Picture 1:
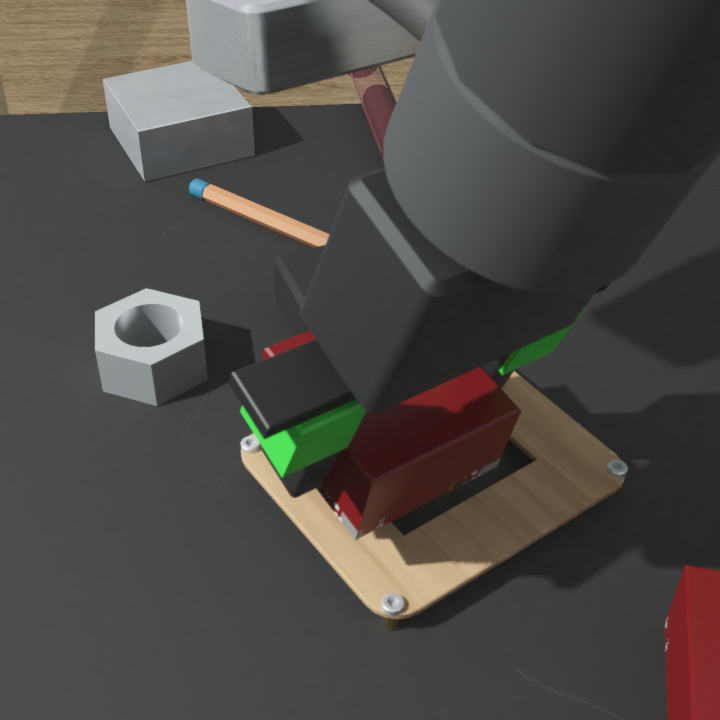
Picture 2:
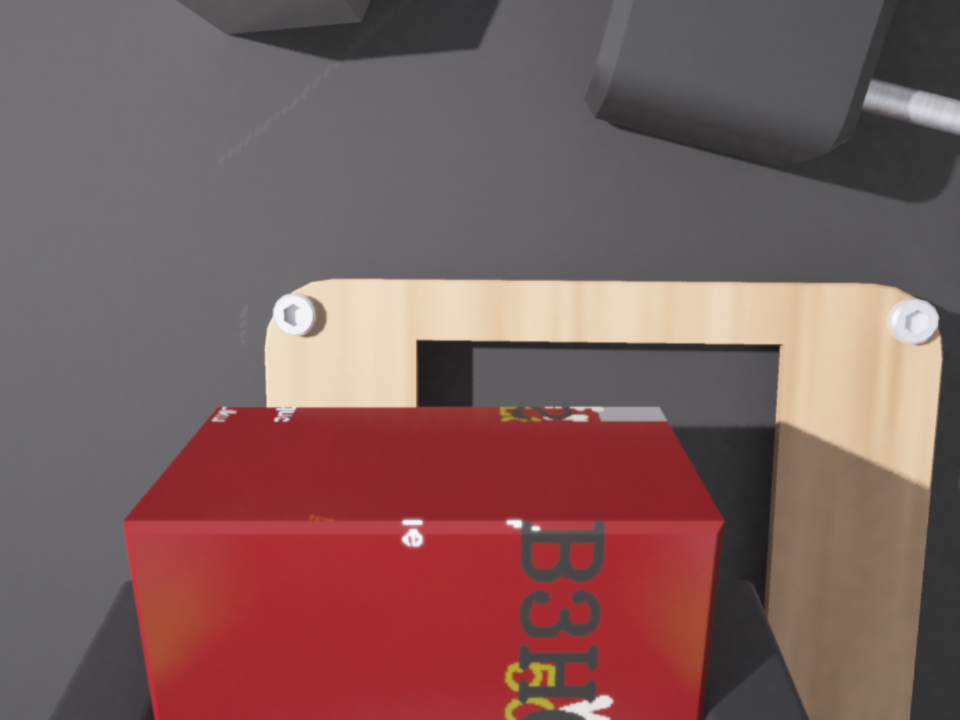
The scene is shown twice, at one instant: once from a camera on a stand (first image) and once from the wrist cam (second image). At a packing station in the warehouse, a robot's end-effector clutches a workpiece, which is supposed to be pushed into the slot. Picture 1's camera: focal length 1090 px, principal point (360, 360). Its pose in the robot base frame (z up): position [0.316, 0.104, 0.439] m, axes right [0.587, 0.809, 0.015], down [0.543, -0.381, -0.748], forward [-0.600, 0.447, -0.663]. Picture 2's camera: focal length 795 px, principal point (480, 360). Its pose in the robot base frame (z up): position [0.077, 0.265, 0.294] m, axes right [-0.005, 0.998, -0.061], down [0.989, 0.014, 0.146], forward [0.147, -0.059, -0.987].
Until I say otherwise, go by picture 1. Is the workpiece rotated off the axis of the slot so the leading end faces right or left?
left

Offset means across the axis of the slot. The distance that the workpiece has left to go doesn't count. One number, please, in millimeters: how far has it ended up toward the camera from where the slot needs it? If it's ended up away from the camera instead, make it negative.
+18 mm

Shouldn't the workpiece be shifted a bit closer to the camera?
No

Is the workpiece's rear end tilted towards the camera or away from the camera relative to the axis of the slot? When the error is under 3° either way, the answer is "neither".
towards

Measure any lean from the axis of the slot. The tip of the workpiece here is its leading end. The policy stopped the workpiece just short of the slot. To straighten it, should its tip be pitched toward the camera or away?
Its tip should be pitched toward the camera.
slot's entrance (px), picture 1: (419, 444)
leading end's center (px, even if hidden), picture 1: (375, 439)
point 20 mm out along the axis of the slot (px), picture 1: (422, 402)
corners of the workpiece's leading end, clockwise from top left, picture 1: (258, 410), (393, 353), (492, 467), (355, 538)
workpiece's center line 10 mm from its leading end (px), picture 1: (381, 419)
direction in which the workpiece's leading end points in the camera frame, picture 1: [-0.17, 0.66, 0.73]
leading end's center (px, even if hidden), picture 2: (442, 591)
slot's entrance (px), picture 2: (593, 517)
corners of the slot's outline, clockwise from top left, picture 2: (415, 339), (784, 344), (763, 689), (417, 676)
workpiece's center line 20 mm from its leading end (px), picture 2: (434, 695)
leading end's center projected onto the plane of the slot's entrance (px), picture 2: (454, 539)
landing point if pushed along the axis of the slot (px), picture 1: (374, 480)

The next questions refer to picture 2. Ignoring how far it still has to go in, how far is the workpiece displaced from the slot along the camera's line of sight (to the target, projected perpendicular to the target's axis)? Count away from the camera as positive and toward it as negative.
+4 mm
